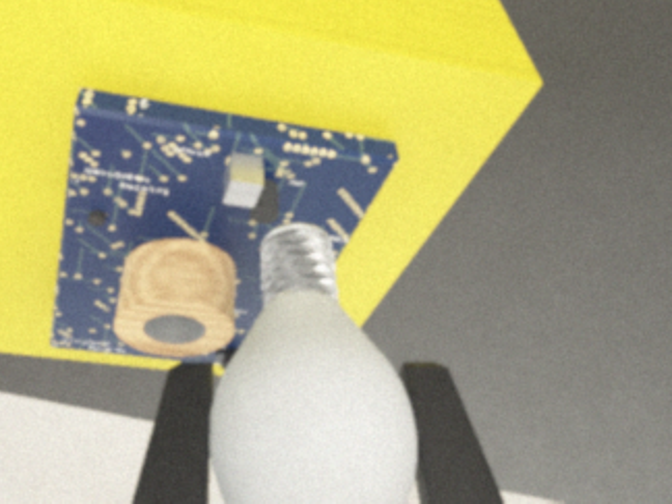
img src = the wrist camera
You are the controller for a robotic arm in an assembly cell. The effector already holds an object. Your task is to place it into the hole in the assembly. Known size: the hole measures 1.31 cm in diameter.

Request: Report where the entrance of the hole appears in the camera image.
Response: [174, 329]
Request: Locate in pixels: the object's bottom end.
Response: [295, 242]
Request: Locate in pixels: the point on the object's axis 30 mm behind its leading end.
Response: [313, 454]
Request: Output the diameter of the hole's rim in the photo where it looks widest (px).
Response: 63 px
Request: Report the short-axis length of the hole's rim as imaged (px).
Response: 30 px
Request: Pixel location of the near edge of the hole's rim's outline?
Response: [173, 314]
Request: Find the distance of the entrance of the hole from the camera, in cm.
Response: 14.4 cm
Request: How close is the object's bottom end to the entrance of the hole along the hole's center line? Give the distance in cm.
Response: 0.27 cm
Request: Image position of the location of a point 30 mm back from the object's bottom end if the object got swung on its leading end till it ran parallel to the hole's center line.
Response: [308, 457]
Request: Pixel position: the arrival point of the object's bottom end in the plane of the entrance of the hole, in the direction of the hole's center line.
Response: [295, 228]
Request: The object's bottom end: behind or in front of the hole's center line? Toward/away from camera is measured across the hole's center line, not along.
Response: In front
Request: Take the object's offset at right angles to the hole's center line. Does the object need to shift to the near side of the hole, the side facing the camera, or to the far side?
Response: far
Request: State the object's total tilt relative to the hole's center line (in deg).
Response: 2 deg
